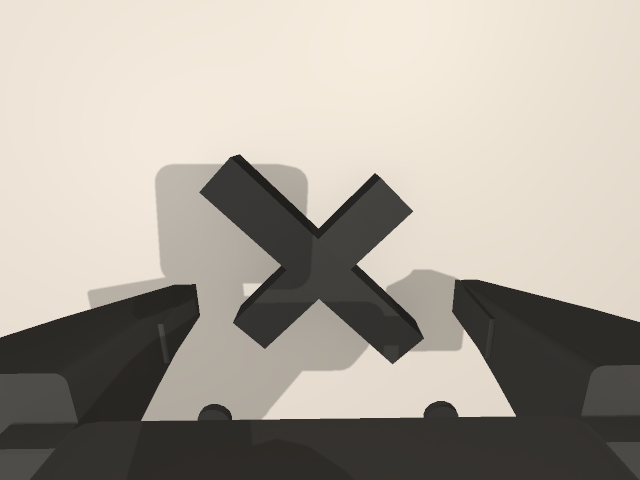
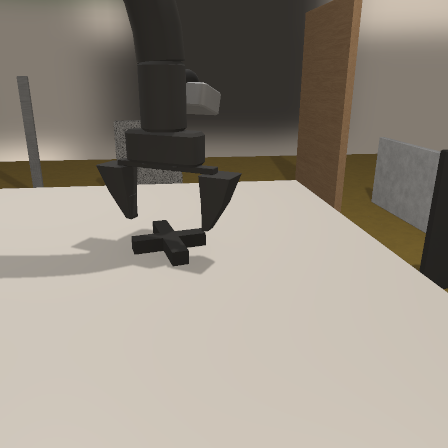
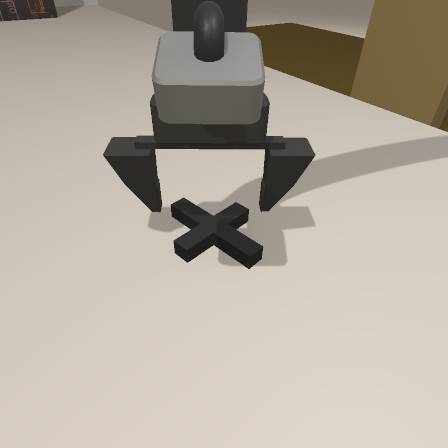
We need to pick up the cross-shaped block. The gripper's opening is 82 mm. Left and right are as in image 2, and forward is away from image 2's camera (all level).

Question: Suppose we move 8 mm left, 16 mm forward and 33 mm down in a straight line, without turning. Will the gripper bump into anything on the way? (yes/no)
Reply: yes
